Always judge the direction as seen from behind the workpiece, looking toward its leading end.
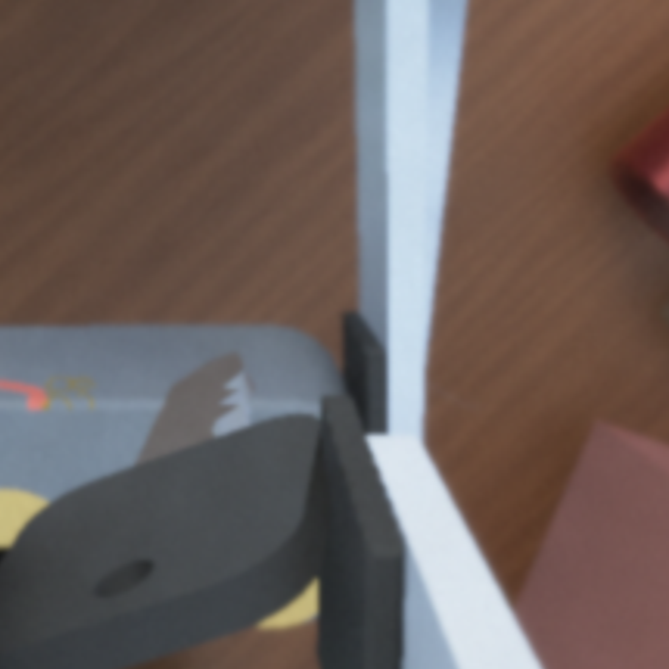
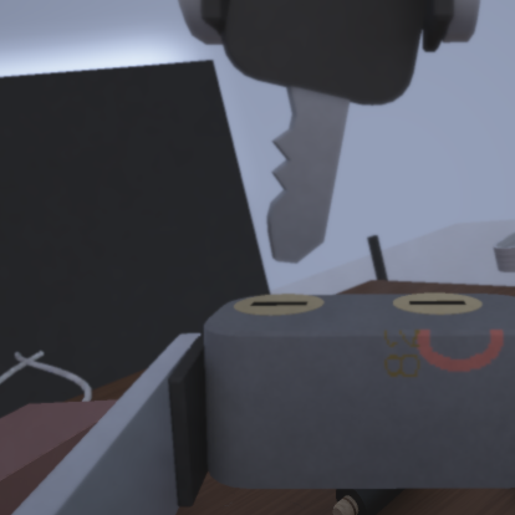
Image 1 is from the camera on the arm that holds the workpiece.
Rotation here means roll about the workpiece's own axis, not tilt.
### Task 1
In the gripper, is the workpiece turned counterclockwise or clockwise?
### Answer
counterclockwise
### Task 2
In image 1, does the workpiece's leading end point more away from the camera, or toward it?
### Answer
away
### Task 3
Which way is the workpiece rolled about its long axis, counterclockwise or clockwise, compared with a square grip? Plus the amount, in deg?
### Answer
24° counterclockwise
